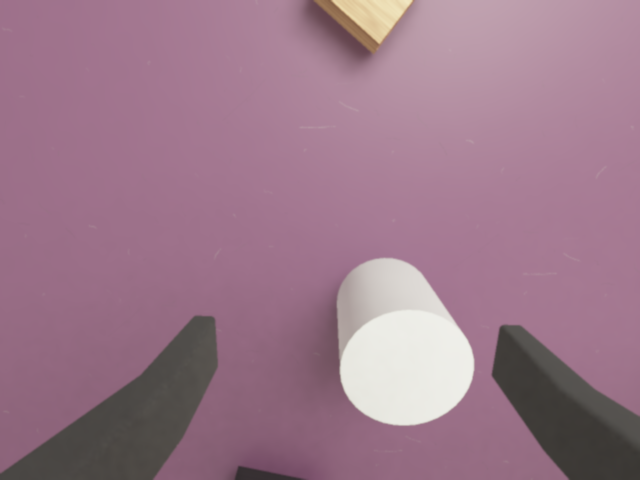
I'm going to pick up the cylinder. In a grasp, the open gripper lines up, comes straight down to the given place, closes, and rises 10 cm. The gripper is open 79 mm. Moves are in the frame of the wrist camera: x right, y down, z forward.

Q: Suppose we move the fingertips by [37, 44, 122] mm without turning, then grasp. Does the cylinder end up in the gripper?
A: Yes
